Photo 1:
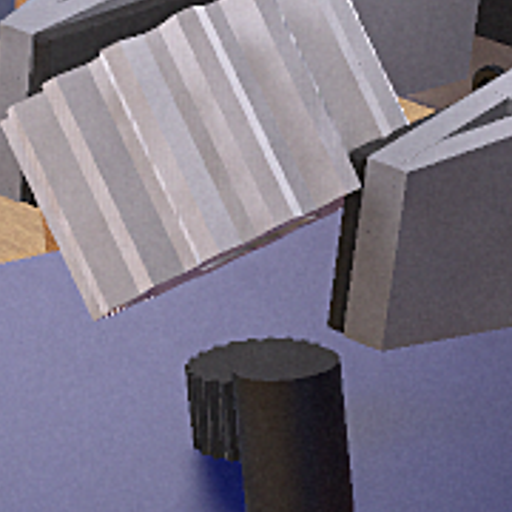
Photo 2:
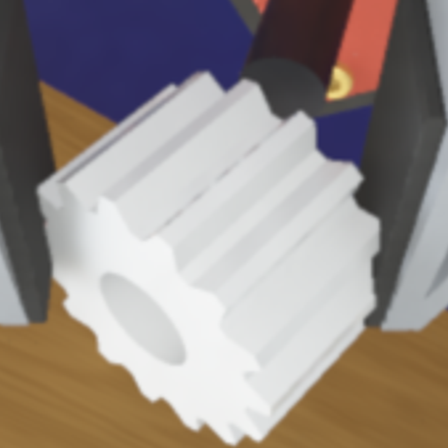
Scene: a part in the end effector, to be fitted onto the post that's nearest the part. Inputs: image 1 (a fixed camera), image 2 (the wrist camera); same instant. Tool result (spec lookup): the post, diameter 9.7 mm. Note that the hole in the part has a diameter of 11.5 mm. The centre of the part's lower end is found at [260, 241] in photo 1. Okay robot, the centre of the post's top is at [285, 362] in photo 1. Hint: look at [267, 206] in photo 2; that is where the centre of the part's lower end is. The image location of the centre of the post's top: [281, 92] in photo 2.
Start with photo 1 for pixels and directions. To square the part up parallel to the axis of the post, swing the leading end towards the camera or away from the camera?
Away
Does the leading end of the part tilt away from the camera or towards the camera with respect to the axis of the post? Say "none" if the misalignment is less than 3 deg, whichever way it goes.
Towards
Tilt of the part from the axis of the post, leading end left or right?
Right
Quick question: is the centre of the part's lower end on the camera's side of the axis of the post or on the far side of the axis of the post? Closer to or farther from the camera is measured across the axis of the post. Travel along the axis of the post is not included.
Camera's side
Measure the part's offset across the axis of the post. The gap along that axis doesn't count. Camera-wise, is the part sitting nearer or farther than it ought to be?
nearer
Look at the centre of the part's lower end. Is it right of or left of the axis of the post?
Left
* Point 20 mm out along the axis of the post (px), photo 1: [263, 142]
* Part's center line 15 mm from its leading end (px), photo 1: [185, 83]
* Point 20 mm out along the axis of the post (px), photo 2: [234, 237]
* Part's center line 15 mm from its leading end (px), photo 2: [168, 295]
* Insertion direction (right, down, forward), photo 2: [0.27, -0.80, 0.54]
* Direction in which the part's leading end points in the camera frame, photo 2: [0.66, -0.61, 0.44]
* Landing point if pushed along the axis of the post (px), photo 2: [293, 120]
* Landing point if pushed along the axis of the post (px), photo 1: [274, 378]
